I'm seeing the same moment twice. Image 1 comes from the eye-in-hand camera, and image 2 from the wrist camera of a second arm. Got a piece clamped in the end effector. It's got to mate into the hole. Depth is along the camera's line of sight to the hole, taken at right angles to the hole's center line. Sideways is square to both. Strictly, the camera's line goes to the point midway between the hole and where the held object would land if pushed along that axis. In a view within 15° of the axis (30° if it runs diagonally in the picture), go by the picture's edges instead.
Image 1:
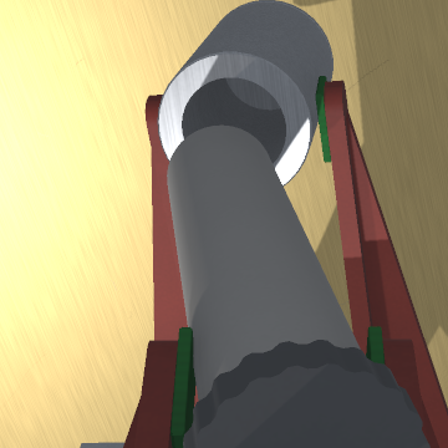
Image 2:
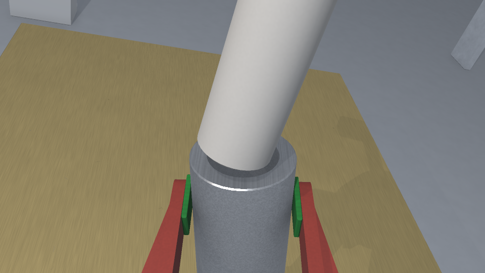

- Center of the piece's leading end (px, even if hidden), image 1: [219, 175]
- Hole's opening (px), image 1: [233, 128]
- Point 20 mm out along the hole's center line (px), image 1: [215, 161]
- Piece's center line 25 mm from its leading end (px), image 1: [231, 215]
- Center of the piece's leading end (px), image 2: [233, 148]
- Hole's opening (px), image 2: [243, 154]
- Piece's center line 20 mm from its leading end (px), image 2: [255, 87]
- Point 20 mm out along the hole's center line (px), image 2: [244, 97]
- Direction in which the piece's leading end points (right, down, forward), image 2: [-0.29, 0.80, 0.52]
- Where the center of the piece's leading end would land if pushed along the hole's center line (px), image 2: [233, 169]
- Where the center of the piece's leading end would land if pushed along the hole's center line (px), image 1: [226, 162]

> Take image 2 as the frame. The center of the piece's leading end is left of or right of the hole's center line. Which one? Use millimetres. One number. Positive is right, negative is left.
-3

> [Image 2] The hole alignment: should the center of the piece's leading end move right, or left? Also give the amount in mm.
3 mm right

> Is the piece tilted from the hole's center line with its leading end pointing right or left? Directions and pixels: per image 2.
Left

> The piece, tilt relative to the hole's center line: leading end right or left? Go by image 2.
Left

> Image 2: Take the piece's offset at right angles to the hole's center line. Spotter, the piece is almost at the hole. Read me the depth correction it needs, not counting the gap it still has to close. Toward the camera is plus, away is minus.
-7 mm

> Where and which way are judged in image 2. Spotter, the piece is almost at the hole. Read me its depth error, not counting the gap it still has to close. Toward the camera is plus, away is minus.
+7 mm

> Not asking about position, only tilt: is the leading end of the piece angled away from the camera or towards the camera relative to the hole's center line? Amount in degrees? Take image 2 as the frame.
1.4° towards

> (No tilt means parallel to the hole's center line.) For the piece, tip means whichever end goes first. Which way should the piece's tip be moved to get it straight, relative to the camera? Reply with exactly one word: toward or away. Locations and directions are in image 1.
toward

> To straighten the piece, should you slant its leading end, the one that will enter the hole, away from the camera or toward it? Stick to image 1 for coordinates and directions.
toward
